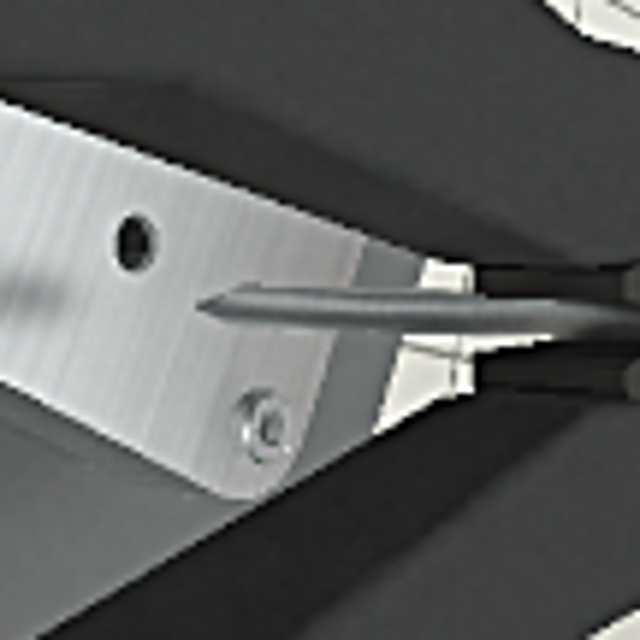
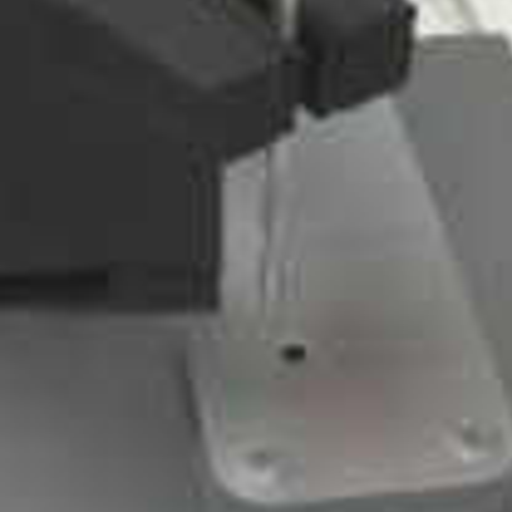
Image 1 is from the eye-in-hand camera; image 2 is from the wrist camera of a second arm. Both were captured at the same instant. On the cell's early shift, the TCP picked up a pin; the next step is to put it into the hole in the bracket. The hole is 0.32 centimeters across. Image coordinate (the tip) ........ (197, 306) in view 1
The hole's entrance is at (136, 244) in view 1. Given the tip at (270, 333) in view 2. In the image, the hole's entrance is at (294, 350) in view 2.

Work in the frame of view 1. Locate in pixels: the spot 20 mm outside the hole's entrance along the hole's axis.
(377, 251)

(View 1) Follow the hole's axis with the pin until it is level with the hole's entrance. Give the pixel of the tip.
(138, 303)

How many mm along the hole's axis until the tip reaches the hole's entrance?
5 mm

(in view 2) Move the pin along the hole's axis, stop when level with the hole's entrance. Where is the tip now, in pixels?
(267, 365)

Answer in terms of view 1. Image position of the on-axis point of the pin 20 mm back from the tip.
(429, 311)

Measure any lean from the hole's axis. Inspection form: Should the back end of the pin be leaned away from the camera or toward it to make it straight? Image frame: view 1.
The back end should be leaned 5° away from the camera.

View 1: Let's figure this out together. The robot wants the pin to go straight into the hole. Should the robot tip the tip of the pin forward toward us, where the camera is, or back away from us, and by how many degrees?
Forward toward us, 5 degrees.

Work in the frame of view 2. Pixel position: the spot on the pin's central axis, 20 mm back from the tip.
(277, 187)

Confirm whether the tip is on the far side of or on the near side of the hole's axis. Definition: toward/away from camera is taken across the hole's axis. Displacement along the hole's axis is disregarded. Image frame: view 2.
near side

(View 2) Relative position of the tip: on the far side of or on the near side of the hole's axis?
near side

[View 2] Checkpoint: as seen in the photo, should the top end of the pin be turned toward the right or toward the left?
right
